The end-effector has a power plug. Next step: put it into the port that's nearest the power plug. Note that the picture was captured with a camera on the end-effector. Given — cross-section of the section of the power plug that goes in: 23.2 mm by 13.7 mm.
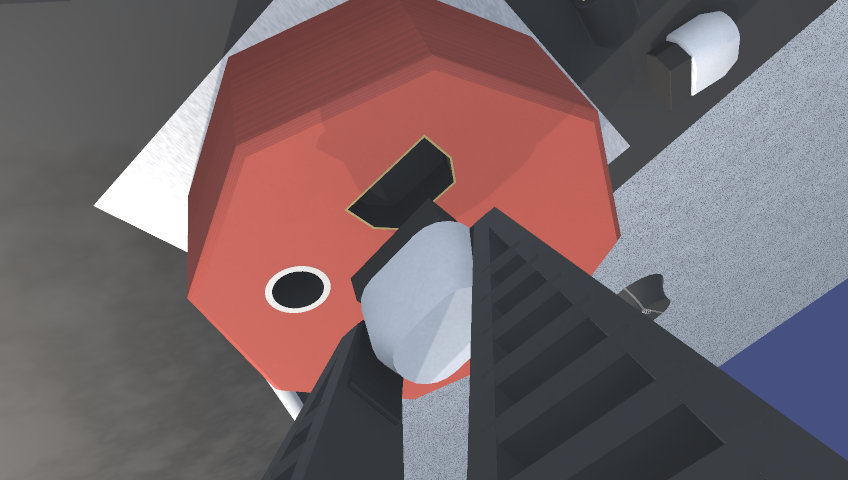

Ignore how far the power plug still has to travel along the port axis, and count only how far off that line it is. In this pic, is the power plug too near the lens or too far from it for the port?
Too far

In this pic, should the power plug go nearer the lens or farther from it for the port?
Nearer

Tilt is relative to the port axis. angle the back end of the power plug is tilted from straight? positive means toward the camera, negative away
+10°

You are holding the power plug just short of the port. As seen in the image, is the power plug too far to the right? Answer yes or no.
No

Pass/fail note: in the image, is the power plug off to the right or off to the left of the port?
Off to the left

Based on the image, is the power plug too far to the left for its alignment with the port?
Yes
